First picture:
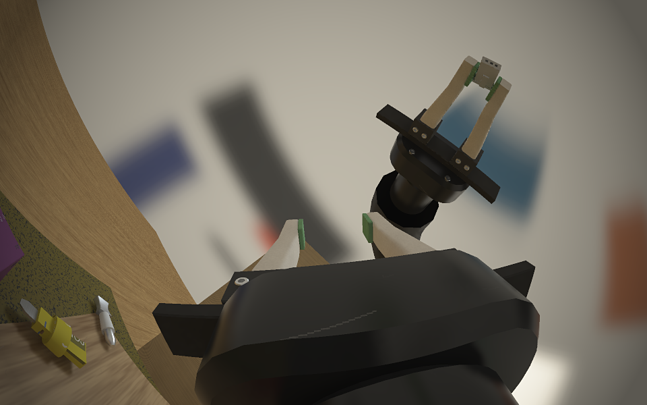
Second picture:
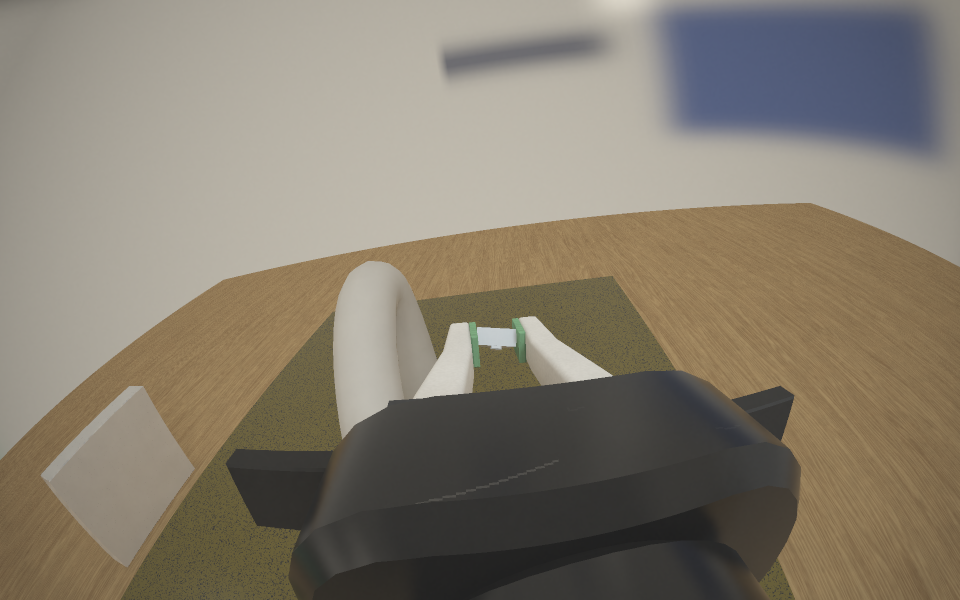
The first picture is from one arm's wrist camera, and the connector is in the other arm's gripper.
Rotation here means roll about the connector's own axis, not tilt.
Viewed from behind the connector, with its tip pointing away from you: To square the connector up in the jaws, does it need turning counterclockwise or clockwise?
Counterclockwise
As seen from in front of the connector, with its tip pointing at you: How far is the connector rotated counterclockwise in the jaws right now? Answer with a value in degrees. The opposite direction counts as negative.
9
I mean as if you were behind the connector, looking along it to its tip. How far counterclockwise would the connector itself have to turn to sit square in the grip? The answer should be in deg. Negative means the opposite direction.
9
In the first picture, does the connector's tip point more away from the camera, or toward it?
Toward
